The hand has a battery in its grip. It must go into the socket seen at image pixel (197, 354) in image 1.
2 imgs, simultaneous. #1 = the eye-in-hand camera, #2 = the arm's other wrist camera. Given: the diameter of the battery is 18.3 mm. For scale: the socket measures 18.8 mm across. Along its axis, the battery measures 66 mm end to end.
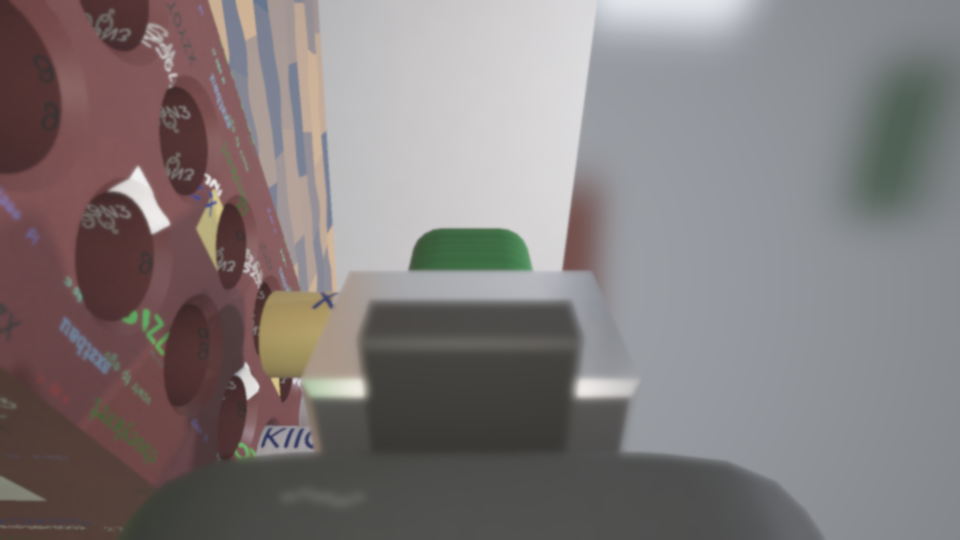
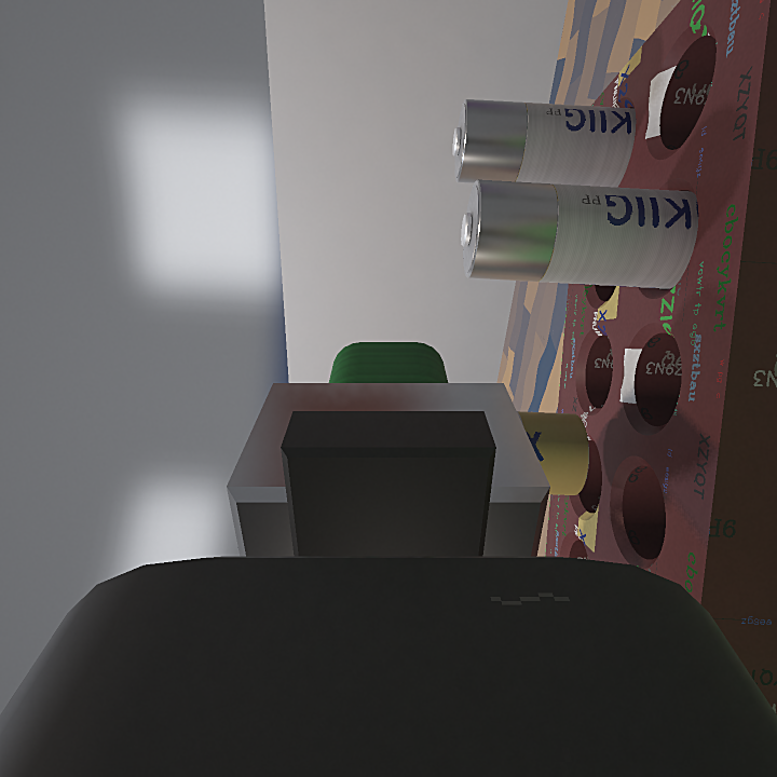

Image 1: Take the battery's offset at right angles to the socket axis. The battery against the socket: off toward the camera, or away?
away
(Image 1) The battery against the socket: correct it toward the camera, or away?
toward the camera
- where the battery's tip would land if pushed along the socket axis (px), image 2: [615, 456]
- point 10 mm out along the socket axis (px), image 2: [586, 508]
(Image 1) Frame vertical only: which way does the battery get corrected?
Toward the bottom
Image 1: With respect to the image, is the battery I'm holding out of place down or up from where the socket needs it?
up
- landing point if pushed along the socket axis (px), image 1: [228, 332]
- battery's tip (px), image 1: [273, 333]
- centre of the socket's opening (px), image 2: [634, 511]
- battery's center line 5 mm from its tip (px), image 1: [297, 334]
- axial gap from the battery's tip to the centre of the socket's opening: 9.3 mm
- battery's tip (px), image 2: [574, 454]
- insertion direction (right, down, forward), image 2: [1.00, 0.05, 0.00]
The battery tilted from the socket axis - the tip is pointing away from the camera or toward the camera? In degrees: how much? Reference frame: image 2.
toward, 1°
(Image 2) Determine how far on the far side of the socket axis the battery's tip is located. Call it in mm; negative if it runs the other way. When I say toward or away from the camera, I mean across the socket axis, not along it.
8.2
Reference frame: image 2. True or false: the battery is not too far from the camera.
False
